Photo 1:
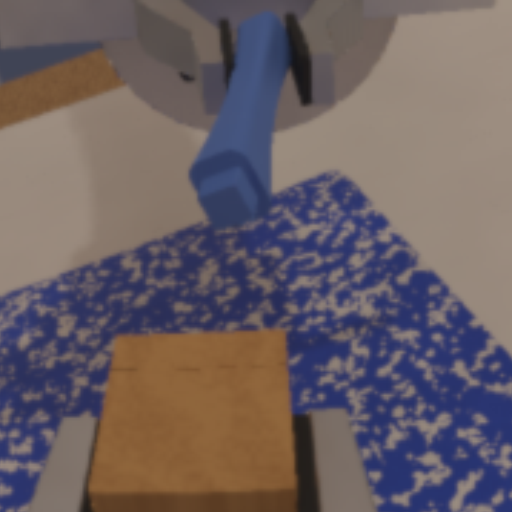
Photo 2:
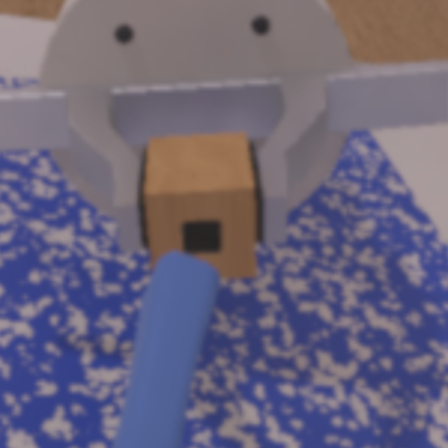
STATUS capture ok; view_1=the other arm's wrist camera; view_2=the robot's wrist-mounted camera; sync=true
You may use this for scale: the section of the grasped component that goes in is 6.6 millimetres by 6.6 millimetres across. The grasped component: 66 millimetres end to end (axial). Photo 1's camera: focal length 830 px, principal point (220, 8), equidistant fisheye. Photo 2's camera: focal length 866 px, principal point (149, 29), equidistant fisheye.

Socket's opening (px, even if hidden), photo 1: (207, 392)
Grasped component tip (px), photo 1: (225, 208)
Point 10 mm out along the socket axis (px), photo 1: (209, 340)
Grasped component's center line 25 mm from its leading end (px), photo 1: (245, 129)
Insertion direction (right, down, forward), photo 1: [-0.02, 0.32, -0.95]
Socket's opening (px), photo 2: (202, 237)
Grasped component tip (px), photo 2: (184, 272)
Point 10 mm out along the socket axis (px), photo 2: (203, 267)
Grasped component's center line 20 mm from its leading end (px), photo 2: (166, 354)
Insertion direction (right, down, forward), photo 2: [0.04, -0.32, 0.95]
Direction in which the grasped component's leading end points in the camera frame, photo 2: [0.16, -0.32, 0.94]
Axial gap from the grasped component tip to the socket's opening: 26.5 mm
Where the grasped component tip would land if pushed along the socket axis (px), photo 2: (184, 189)
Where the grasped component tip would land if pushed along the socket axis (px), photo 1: (222, 328)
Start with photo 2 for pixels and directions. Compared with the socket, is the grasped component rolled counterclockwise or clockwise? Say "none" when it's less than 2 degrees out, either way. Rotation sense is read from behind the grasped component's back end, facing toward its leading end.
Clockwise
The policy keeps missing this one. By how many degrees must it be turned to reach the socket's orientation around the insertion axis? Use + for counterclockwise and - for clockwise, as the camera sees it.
23.3°
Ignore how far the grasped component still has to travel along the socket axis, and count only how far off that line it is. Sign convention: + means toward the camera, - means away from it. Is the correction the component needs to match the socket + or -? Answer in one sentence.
The correction is -.
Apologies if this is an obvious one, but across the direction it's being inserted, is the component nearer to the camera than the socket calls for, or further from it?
nearer
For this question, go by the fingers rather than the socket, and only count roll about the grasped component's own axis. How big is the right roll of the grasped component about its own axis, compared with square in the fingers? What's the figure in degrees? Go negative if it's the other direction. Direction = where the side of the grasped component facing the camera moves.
23.3
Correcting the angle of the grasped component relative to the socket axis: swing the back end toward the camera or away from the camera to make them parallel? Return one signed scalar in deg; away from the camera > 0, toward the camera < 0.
-0.1
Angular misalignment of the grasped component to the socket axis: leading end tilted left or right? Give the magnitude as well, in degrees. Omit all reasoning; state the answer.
7.0 degrees right
